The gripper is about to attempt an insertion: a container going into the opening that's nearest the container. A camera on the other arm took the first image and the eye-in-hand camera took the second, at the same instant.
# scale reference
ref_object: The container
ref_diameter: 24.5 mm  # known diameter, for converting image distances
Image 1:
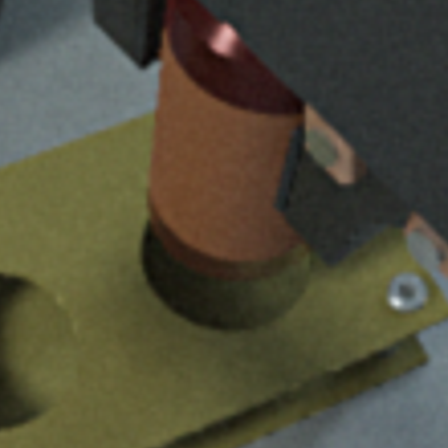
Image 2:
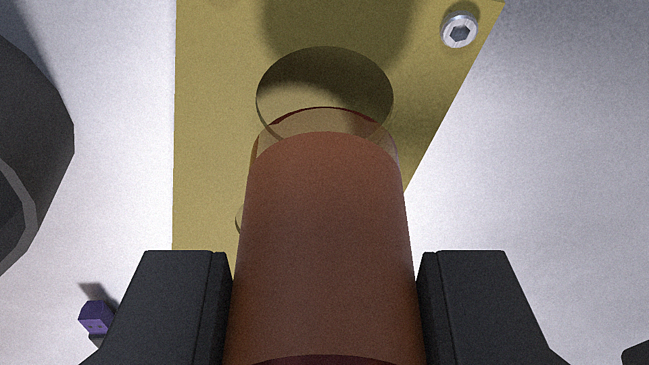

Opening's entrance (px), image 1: [227, 252]
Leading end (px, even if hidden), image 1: [234, 210]
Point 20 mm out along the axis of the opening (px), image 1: [243, 179]
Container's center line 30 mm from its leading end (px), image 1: [261, 80]
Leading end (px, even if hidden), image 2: [324, 155]
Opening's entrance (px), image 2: [324, 105]
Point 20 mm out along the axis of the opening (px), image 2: [324, 186]
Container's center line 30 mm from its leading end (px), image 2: [324, 318]
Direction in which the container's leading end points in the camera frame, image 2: [0.00, -0.74, 0.67]
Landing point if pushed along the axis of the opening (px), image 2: [324, 107]
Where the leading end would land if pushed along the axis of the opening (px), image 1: [224, 254]

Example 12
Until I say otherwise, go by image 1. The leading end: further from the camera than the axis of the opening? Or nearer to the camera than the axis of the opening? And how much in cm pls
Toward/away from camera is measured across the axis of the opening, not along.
Nearer, 0.03 cm

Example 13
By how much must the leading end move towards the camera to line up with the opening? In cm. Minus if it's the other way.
-0.03
